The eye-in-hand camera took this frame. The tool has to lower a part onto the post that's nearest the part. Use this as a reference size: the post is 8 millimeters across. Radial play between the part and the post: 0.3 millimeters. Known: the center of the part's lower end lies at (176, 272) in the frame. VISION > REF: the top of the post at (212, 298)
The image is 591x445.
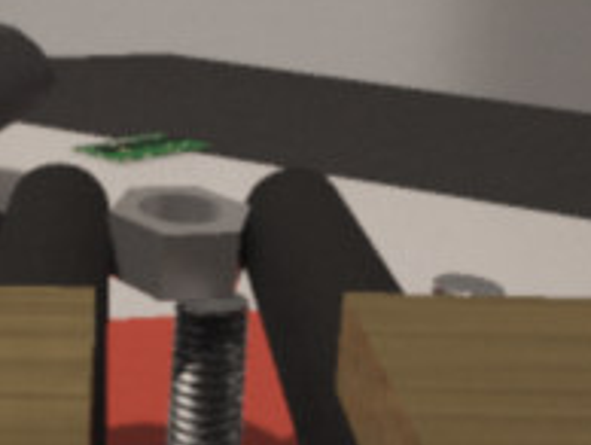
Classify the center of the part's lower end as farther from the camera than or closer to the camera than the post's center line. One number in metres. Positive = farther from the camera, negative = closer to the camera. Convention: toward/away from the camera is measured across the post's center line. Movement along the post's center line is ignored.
-0.002

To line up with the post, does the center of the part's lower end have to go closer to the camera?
No

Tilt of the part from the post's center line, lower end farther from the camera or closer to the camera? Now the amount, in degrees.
5° farther

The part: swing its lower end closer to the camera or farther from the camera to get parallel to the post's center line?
Closer

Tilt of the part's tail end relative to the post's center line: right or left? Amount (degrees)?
1° right

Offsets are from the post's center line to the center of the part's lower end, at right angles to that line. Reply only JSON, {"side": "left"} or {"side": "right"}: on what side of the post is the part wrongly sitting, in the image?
{"side": "left"}
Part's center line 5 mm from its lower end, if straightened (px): (179, 223)
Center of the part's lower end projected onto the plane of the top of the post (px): (174, 302)
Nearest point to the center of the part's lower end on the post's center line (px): (214, 268)
